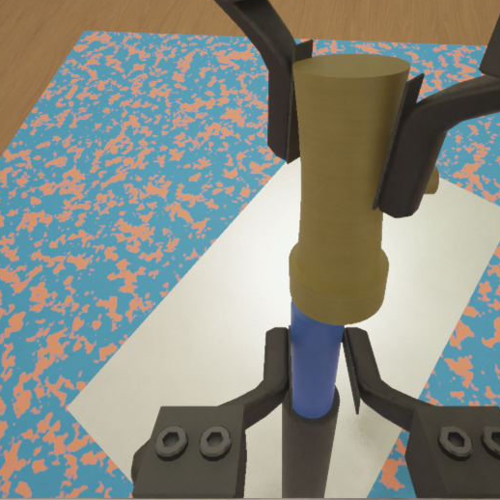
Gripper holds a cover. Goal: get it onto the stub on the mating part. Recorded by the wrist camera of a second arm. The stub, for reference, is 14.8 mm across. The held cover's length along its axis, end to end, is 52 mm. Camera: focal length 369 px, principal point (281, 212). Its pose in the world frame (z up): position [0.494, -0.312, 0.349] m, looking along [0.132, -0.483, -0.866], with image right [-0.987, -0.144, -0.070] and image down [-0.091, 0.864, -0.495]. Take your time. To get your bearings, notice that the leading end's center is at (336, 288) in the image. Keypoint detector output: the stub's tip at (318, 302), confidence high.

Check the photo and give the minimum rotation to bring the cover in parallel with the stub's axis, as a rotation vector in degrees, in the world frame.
[-1, -2, -1]
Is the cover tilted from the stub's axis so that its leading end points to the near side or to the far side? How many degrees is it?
near side, 1°
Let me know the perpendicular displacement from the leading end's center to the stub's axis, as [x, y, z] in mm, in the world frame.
[4.0, -2.8, -1.4]
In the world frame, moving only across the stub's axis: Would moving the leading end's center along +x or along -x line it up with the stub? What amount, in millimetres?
+x, 4 mm
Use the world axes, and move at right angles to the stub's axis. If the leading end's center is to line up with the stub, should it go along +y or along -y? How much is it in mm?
-y, 3 mm
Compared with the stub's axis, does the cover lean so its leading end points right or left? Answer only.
right
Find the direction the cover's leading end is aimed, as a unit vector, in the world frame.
[-0.04, 0.46, -0.89]
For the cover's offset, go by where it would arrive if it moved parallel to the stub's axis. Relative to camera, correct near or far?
Far
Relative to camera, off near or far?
Near
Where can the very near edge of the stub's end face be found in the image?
(315, 324)
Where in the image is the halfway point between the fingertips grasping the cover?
(334, 180)
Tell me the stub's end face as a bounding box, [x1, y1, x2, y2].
[290, 282, 346, 324]
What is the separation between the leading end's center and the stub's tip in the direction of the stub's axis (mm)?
9 mm
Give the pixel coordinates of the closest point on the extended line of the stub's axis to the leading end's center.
(320, 277)
